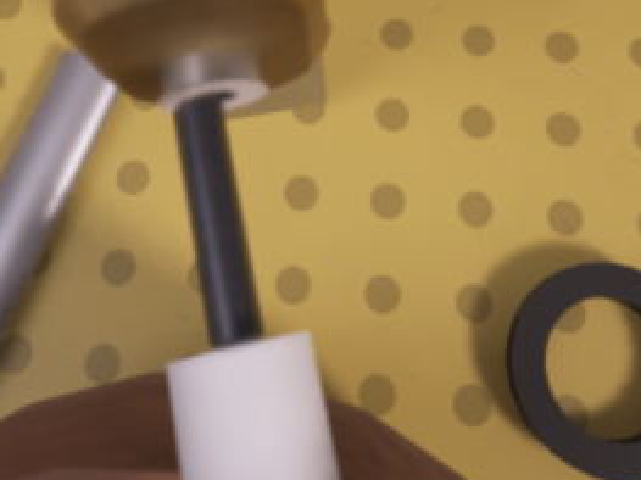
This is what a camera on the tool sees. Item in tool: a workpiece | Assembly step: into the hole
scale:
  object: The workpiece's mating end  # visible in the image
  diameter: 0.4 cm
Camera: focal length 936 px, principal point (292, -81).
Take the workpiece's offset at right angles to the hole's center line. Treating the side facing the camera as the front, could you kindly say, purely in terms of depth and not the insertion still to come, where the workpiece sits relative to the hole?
In front of it

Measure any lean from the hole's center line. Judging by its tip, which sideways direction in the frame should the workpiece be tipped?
Right

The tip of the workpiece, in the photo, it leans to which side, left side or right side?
left

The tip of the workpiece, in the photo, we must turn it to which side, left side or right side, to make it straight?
right

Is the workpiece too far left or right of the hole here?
left
